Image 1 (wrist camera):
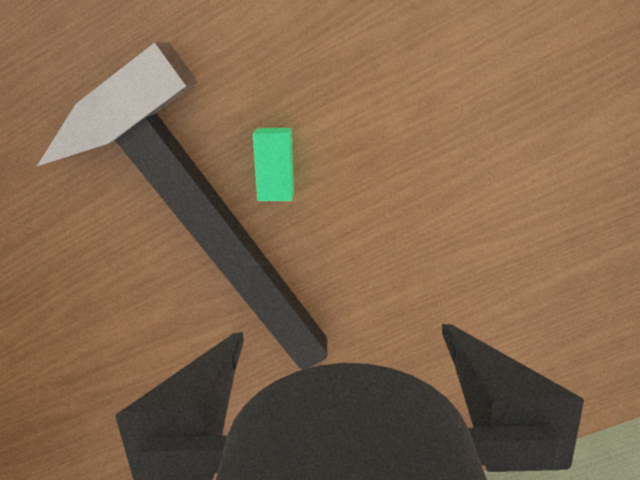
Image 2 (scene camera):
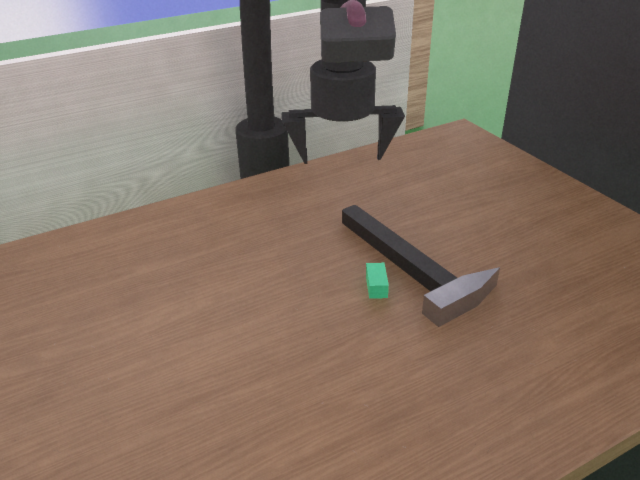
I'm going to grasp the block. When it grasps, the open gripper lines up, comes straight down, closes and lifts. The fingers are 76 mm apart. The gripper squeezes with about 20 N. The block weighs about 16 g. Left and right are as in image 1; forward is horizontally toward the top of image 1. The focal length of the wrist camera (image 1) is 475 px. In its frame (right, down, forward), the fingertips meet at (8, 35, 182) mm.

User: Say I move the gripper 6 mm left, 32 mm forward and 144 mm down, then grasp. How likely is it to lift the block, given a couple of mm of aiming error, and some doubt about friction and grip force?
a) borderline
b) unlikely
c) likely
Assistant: b

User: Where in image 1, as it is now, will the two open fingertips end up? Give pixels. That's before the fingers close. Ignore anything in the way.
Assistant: (268, 164) and (387, 158)

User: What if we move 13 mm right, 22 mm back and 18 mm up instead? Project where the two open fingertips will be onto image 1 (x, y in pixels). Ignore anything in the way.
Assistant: (275, 413) and (483, 406)

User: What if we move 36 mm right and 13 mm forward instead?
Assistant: (337, 307) and (543, 299)

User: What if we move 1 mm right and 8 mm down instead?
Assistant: (249, 325) and (439, 317)

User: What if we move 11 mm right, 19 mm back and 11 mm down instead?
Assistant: (275, 359) and (457, 352)

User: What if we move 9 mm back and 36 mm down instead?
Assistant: (257, 308) and (422, 302)

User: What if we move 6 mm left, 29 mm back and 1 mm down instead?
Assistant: (234, 393) and (420, 387)

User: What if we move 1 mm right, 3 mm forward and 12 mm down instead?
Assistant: (249, 312) and (437, 304)

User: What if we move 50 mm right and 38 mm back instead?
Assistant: (369, 414) and (556, 407)
